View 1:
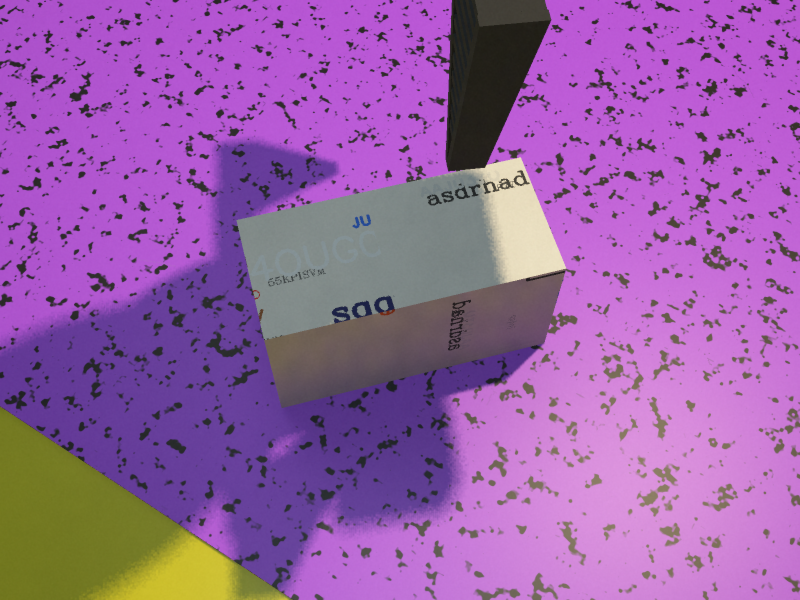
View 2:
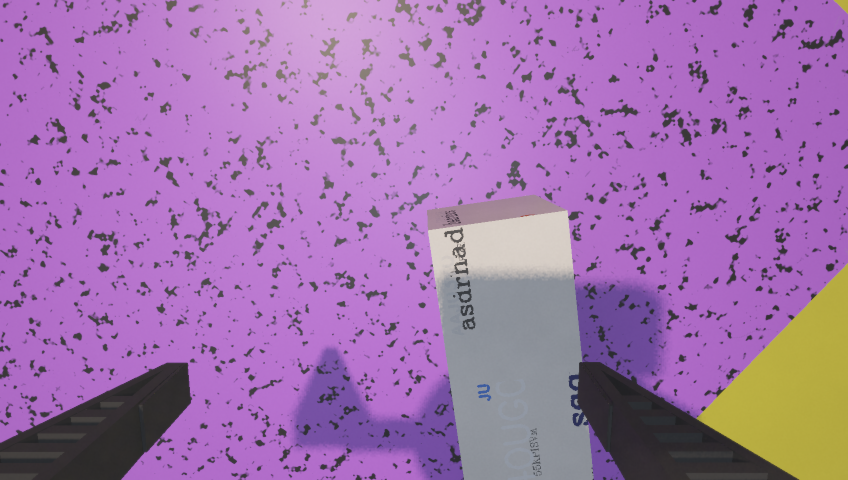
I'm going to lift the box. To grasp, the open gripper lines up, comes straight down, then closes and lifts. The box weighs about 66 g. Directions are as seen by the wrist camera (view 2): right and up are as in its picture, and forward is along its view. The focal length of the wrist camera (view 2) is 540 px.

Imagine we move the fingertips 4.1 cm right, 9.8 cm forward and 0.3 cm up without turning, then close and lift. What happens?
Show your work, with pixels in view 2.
Open fingertips: (384, 315) and (608, 315)
Their height above the table: 1.2 cm
Way in: clear.
The fingers overlap it by 4.3 cm from their tips.
Width at the pads: 4.8 cm
Once gripped, the pads press on it about 10° from head-on.
Weight: about 66 g
Center of mass: (503, 334), 0.3 cm horizontally from the middle of where it's gripped
The pads can hold that.
Answer: It's held firmly, and lifts cleanly.

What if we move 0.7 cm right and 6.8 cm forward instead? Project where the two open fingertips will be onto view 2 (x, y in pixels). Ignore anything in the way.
(287, 334) and (544, 334)

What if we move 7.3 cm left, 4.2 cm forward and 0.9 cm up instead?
(20, 319) and (315, 319)

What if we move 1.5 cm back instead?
(160, 400) and (597, 400)

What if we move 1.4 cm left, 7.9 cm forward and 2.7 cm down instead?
(240, 397) and (484, 397)

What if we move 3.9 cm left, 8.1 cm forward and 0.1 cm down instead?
(181, 330) and (422, 329)

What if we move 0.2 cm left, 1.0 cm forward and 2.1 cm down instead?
(199, 451) and (560, 451)

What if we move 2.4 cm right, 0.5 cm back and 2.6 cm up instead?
(279, 280) and (682, 280)
